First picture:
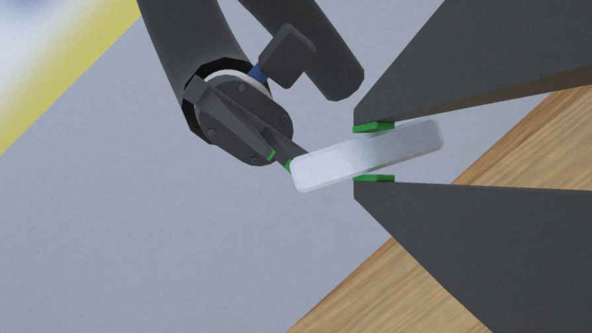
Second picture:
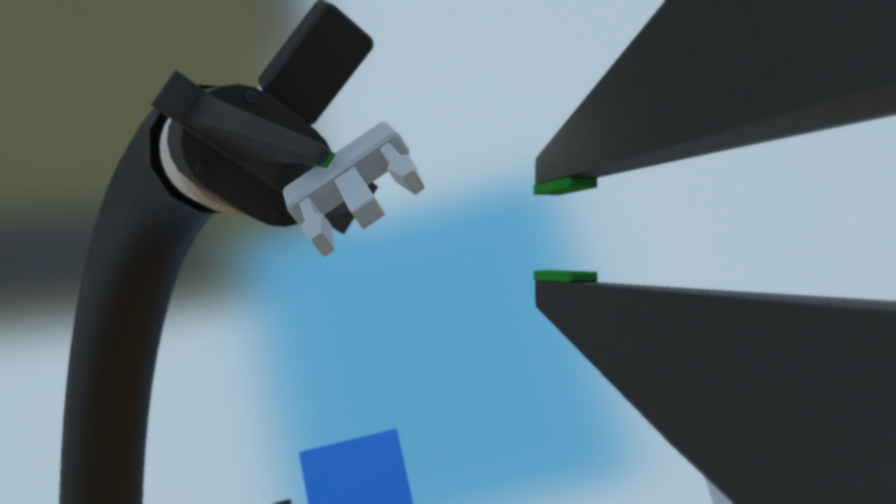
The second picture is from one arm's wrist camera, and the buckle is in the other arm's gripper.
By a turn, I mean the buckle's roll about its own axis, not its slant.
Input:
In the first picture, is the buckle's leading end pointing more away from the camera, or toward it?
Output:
Away
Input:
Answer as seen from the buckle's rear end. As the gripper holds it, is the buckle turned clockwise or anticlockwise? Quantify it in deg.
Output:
18° anticlockwise
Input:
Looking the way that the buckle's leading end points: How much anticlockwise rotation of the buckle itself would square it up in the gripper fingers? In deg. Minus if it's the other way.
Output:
-18
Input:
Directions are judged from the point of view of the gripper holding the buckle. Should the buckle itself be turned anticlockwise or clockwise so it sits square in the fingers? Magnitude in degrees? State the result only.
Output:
18° clockwise
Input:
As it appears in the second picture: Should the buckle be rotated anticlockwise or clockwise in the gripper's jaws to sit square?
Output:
Anticlockwise
